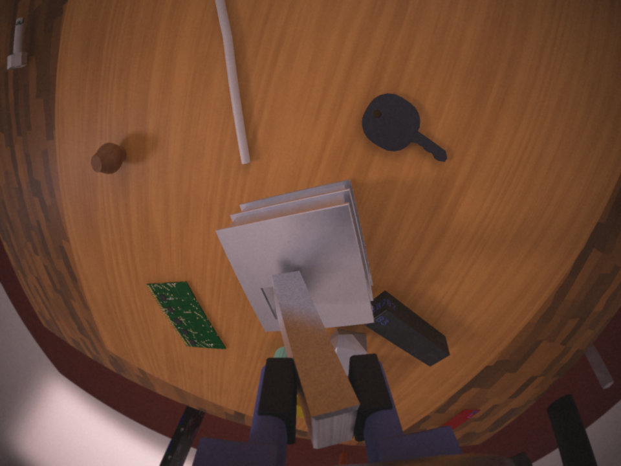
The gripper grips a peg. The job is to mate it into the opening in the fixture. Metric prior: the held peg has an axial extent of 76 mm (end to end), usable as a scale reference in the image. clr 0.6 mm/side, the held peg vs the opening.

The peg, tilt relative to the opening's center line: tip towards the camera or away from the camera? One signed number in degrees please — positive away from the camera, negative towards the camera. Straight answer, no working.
13

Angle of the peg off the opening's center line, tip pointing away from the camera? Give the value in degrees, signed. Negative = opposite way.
13

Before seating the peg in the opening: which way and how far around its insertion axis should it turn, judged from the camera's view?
counterclockwise 14°

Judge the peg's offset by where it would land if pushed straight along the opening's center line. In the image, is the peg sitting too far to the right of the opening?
Yes

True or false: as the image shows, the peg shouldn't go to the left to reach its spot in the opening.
False

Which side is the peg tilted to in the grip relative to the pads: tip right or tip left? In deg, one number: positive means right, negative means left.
-13

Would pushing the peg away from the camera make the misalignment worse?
No

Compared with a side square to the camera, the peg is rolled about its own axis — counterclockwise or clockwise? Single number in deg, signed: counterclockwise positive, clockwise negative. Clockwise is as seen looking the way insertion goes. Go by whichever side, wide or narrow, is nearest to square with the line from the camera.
-10

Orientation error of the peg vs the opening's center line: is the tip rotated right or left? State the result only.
Left

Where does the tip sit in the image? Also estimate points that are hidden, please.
(286, 291)

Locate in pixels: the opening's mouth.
(280, 303)

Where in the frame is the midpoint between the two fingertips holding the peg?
(322, 375)

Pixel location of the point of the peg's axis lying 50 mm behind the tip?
(312, 368)

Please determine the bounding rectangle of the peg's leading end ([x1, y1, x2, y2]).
[273, 271, 299, 309]

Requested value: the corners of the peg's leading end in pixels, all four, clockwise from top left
(273, 275), (297, 271), (299, 305), (277, 309)

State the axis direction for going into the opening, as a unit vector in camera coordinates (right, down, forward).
[0.15, -0.47, 0.87]

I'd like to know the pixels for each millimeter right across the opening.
1.9

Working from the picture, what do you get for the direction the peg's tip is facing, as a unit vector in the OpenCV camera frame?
[-0.24, -0.36, 0.90]

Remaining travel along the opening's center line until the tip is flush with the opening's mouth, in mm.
4.7 mm
